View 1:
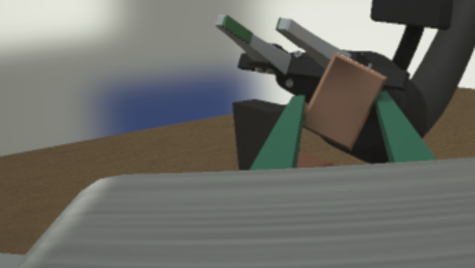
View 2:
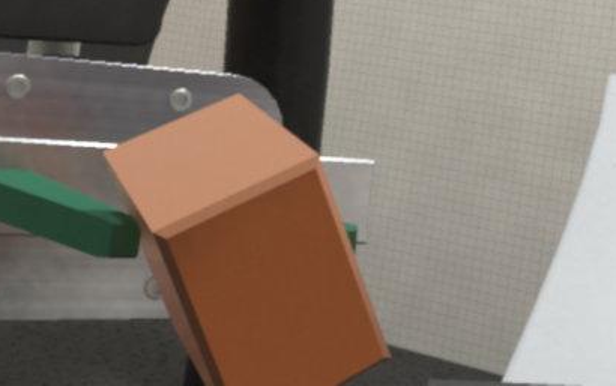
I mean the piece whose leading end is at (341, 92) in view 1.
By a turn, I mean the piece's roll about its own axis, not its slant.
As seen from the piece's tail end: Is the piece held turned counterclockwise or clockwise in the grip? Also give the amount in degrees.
clockwise, 29°

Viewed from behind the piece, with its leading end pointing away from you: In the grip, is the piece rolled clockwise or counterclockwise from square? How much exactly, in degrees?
clockwise, 29°
